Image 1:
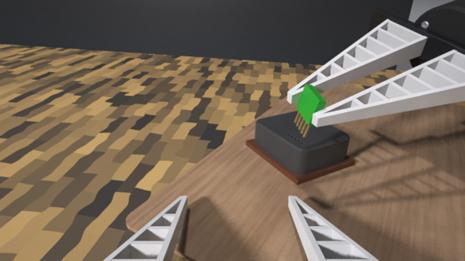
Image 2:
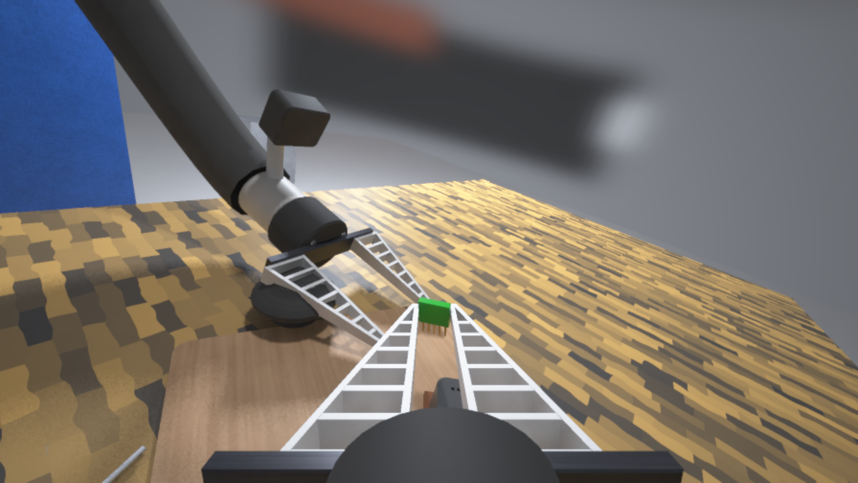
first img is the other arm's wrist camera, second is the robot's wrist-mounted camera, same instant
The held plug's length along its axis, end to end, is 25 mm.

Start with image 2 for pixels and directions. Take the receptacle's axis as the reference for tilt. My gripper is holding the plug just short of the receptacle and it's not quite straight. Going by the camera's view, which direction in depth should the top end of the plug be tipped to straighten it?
Away from the camera
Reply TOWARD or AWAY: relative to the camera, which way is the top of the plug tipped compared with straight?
TOWARD
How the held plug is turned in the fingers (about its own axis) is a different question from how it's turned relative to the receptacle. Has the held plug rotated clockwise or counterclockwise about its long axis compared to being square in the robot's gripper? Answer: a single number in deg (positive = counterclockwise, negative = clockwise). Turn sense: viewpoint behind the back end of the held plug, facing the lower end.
-16.7
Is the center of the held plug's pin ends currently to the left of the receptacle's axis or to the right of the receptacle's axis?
left
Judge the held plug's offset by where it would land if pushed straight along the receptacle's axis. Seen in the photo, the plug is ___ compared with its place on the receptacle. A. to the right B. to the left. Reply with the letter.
B
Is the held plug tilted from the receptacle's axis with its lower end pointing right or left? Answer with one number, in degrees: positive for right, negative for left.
+10.8
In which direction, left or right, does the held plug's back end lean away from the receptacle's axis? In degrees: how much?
left, 10.8°
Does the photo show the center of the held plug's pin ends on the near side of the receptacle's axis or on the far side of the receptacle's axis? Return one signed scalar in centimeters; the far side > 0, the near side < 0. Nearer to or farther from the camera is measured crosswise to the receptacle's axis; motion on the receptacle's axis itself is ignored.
+1.15
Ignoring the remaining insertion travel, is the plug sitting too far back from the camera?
Yes.
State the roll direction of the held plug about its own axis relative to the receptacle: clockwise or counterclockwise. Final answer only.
clockwise
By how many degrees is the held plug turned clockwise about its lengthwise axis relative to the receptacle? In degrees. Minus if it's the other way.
+16.7
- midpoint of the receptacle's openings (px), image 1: (295,138)
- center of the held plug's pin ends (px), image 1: (299,129)
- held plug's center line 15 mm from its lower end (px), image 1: (309,107)
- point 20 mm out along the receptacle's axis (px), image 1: (299,111)
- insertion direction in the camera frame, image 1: [-0.03, 0.90, 0.43]
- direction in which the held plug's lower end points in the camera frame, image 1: [-0.24, 0.80, 0.55]
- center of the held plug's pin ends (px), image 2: (434,333)
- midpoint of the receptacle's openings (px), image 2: (464,390)
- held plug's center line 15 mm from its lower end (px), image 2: (434,315)
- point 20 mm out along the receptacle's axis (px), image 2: (474,366)
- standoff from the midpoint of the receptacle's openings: 2.09 cm
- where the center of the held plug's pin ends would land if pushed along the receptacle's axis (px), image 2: (426,358)
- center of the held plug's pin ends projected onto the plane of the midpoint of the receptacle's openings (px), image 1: (295,160)
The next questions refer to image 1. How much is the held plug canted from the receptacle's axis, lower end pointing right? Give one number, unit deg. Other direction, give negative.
-14.1
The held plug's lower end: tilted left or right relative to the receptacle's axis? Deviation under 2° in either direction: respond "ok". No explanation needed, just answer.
left
